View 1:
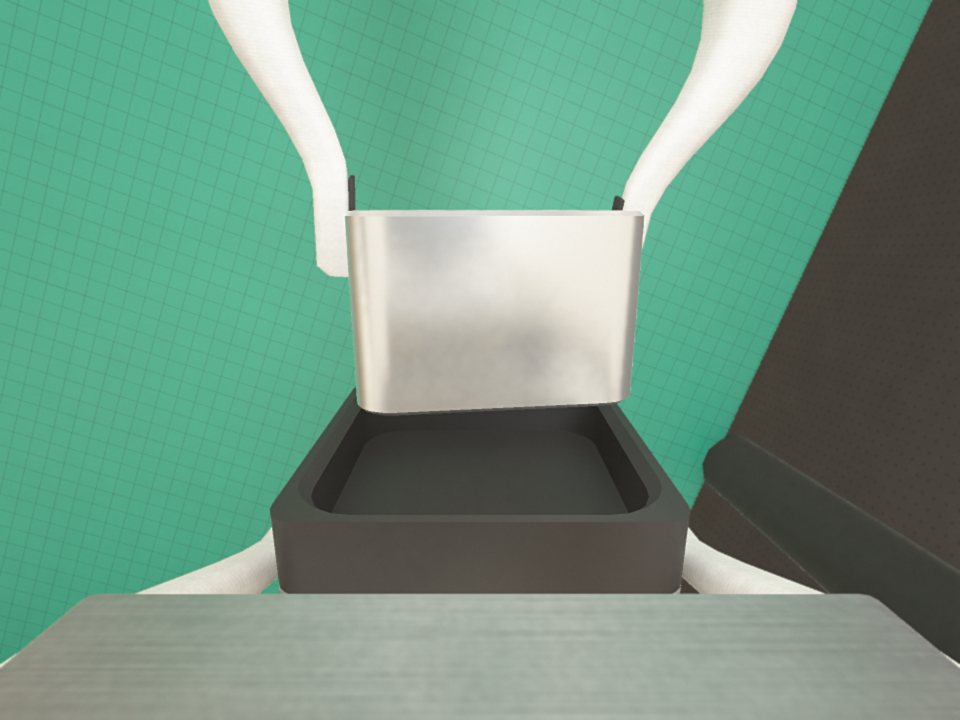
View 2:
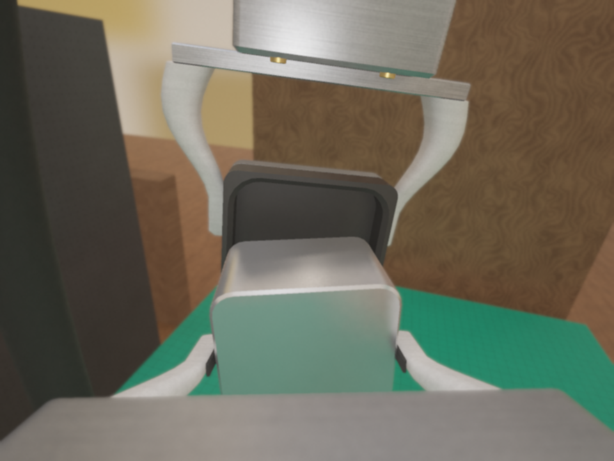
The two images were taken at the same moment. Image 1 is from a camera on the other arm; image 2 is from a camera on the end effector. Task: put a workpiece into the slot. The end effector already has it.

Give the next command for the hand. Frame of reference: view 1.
Twist the workpiece 7.4° clockwise, as seen from its tail end. Move the workpiece 14 mm nearer to the camera. Then slide it straight in.
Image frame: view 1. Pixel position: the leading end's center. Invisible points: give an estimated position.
x=483, y=369
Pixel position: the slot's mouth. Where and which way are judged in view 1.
x=480, y=432
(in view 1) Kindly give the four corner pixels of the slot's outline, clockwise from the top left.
x=369, y=387, x=590, y=387, x=666, y=508, x=293, y=508
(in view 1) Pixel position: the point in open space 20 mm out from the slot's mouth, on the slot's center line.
x=480, y=341
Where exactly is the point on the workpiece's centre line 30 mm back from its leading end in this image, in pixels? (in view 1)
x=483, y=238
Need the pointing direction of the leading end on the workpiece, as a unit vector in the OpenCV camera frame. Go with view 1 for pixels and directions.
[0.00, 0.96, 0.28]
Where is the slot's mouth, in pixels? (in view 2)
x=304, y=258
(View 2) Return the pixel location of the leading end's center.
x=300, y=300
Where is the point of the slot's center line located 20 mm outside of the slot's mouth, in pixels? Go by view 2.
x=309, y=283
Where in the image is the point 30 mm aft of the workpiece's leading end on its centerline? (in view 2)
x=306, y=353
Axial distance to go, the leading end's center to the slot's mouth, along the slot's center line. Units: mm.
10 mm
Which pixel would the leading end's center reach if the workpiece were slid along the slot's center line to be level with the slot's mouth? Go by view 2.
x=299, y=288
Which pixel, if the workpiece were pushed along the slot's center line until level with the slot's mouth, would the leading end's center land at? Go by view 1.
x=483, y=408
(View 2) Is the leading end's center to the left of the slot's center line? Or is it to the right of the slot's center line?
Left
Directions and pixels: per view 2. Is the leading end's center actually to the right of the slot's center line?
No
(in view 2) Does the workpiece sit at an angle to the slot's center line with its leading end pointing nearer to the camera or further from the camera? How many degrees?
0.0°
